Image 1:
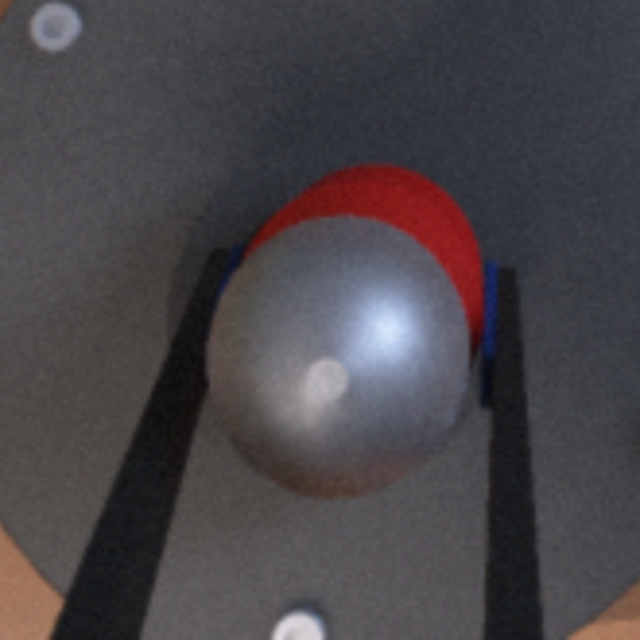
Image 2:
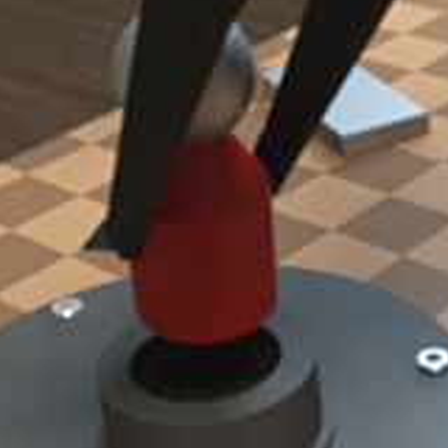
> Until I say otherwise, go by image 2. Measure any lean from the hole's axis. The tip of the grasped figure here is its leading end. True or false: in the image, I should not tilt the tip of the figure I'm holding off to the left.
True
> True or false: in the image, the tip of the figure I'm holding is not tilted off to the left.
False
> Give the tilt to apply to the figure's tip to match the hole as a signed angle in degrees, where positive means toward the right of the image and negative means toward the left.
+2°
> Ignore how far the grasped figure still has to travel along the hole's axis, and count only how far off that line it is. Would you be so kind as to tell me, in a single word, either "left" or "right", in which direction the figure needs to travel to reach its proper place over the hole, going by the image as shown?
left
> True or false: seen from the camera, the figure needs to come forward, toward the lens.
True
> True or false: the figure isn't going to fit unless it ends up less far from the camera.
True
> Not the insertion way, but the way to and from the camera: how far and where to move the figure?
6.5 mm closer to the camera
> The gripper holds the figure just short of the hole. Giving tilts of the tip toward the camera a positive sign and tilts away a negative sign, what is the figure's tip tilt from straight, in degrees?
-4°
